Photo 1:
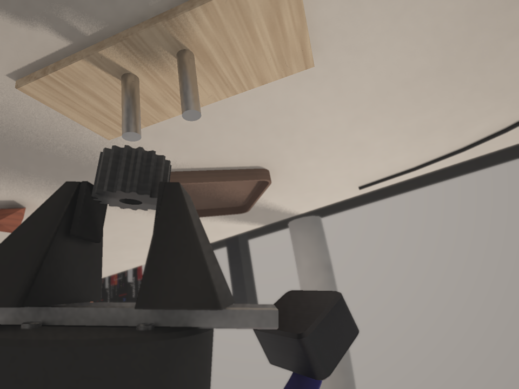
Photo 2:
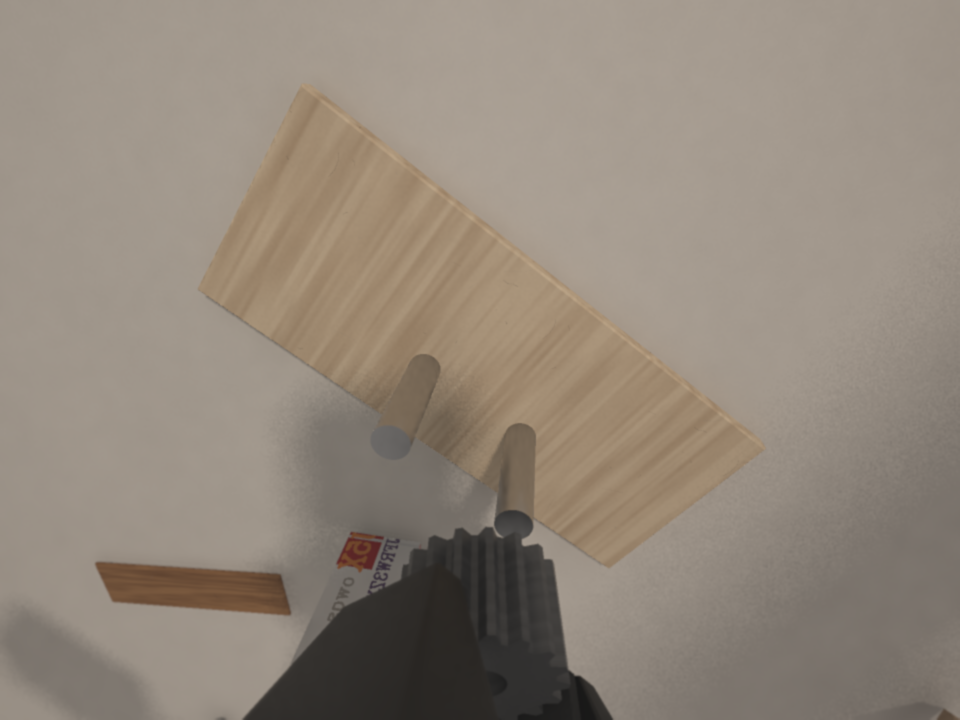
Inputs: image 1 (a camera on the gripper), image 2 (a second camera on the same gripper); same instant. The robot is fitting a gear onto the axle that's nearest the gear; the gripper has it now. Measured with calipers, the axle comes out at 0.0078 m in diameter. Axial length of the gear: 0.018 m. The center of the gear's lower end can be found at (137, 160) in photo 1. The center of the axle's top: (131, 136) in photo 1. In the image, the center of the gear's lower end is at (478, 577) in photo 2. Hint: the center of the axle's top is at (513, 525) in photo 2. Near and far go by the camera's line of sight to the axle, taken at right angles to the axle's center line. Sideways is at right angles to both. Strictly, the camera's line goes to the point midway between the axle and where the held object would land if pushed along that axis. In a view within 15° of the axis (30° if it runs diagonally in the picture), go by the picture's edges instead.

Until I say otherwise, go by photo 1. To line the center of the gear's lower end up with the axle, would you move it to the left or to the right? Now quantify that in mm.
left, 1.9 mm
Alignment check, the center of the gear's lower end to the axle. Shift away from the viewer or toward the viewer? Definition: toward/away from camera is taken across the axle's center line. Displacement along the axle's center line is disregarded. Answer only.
away
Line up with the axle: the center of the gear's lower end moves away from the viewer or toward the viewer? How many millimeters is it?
away, 5.0 mm
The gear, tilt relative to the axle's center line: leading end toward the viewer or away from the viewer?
toward
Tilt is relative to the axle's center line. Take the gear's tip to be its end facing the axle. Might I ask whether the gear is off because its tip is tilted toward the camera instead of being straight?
Yes
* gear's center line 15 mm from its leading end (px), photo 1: (131, 195)
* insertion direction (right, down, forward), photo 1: [-0.17, -0.93, 0.32]
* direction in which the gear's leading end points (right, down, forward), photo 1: [0.01, -0.95, 0.31]
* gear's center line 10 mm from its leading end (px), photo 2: (478, 633)
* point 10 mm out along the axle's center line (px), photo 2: (510, 564)
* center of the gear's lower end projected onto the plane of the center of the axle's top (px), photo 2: (486, 520)
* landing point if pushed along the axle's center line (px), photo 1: (136, 130)
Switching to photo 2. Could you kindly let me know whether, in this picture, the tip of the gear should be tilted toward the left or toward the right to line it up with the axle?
The tip should be tilted toward the right.
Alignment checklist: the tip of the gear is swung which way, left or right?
left
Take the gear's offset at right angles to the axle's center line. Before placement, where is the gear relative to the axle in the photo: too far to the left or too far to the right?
It's too far to the left.
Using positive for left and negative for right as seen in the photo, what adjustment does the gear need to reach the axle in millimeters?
-5.4 mm
